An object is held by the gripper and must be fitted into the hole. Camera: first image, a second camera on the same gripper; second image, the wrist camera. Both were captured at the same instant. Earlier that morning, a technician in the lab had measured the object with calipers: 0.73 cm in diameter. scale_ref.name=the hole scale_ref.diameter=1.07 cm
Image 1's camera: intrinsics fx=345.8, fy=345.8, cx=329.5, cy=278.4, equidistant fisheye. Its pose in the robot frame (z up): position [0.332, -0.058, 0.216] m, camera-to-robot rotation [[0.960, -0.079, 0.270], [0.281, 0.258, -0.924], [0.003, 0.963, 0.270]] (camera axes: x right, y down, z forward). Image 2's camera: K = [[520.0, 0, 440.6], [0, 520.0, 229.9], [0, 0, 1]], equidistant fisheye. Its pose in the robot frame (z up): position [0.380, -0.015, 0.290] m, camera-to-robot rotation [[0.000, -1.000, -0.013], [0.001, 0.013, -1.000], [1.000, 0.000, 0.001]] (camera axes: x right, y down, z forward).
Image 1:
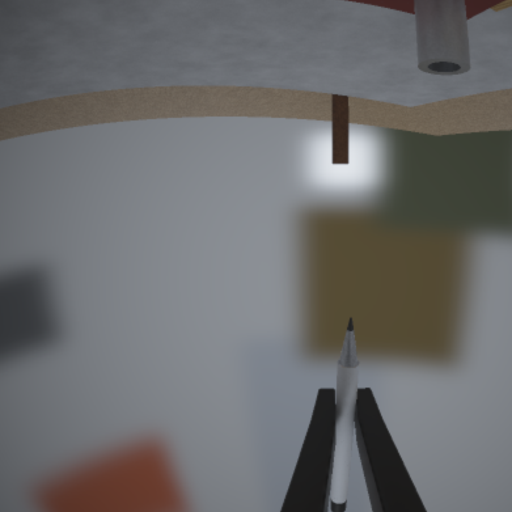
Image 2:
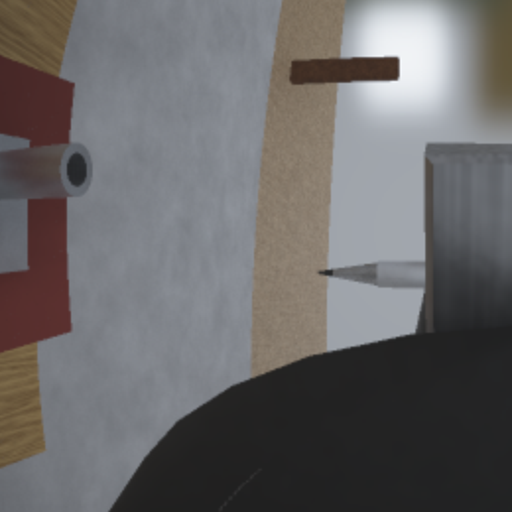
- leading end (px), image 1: (351, 317)
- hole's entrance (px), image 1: (444, 67)
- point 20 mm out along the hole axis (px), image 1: (446, 125)
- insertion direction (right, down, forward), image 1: [0.00, -0.96, -0.27]
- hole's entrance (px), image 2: (77, 169)
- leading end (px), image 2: (318, 272)
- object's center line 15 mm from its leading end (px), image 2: (373, 273)
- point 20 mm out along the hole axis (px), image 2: (125, 166)
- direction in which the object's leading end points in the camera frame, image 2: [-1.00, -0.02, -0.04]
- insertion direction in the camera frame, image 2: [-1.00, 0.00, 0.00]
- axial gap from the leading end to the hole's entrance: 80 mm
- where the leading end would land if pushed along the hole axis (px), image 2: (81, 266)
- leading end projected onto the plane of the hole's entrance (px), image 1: (351, 53)

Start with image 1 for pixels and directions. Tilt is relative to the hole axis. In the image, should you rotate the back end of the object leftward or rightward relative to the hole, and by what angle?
Rightward, 2°

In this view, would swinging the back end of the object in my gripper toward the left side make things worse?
Yes

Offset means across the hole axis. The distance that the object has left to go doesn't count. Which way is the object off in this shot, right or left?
It's off to the left.

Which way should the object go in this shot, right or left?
It should go right.

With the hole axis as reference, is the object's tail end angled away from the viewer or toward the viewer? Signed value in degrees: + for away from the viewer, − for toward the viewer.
2

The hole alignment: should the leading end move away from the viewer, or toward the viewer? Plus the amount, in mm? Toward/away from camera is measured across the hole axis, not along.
12 mm away

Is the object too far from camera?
No
